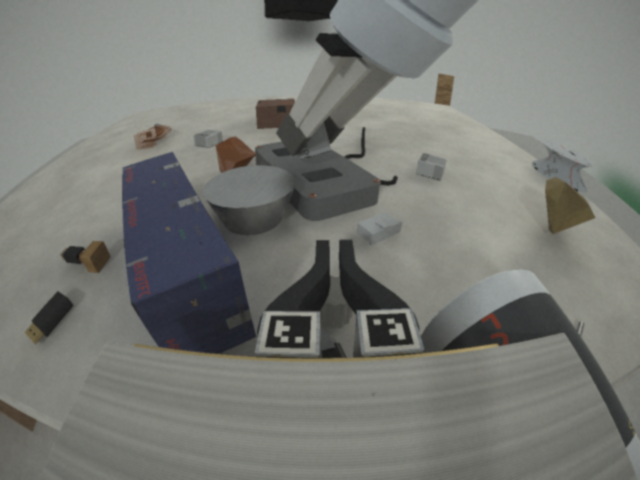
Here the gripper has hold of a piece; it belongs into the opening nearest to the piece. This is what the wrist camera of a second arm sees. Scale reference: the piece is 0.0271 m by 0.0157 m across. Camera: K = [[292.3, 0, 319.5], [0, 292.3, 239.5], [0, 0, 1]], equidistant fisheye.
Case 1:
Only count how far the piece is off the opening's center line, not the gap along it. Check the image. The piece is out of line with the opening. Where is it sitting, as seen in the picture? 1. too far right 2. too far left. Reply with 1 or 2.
2
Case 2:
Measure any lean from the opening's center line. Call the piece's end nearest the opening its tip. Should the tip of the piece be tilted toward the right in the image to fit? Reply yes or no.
no
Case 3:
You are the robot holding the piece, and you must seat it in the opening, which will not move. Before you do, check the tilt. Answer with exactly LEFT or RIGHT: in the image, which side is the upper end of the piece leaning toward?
LEFT
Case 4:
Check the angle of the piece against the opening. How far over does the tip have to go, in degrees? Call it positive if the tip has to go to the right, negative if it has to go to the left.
-15°
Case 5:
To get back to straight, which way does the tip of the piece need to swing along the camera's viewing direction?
Away from the camera
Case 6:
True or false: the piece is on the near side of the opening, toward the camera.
False
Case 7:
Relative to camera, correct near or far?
Near
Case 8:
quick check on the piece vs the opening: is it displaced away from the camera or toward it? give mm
away from the camera, 13.9 mm
